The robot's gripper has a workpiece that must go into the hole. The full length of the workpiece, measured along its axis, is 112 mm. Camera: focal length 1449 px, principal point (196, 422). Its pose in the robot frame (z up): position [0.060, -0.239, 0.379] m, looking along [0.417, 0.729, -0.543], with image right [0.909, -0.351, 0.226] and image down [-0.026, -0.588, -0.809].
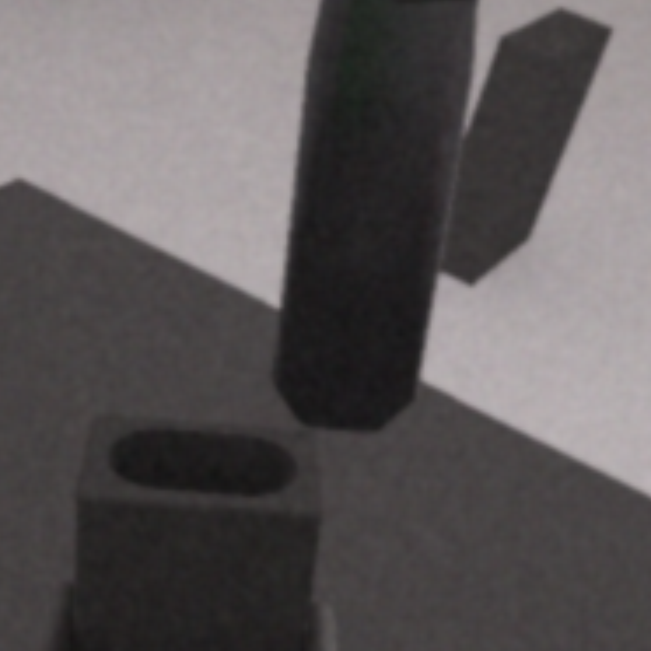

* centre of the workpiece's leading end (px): (339, 421)
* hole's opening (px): (202, 461)
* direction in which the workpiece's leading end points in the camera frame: [-0.07, 0.84, 0.53]
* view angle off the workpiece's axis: 58°
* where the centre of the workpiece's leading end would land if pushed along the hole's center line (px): (327, 508)
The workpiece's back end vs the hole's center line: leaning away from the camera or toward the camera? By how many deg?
1° toward
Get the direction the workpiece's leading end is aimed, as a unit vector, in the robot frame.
[0.14, -0.08, -0.99]
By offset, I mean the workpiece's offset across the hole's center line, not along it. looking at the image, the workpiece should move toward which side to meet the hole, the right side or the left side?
the left side
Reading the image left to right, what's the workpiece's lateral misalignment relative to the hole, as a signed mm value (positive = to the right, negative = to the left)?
+14 mm
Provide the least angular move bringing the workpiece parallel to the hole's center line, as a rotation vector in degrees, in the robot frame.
[-1, 0, 0]
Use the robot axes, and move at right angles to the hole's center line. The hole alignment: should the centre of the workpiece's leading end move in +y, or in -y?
+y
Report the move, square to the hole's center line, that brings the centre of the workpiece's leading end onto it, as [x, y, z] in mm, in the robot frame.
[-9.0, 11.7, -2.4]
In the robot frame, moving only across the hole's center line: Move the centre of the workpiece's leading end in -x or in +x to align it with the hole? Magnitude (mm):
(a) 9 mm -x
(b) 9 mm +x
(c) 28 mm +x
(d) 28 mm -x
a
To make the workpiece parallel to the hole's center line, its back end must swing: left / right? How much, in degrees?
0°
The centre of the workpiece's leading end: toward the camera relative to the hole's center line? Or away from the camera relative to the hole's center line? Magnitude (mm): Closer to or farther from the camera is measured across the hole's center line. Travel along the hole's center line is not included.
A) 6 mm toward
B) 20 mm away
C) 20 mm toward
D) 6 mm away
A
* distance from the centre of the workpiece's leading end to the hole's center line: 15 mm
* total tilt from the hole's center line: 1°
